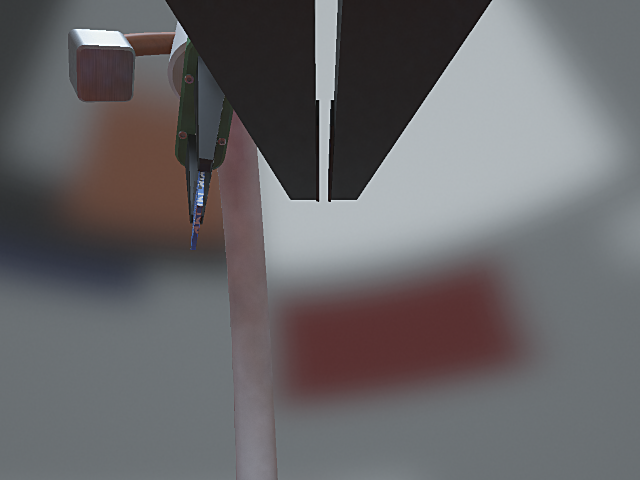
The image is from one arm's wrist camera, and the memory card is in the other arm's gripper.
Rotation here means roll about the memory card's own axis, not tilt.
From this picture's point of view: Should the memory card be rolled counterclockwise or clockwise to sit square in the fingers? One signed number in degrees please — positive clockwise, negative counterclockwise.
0.0
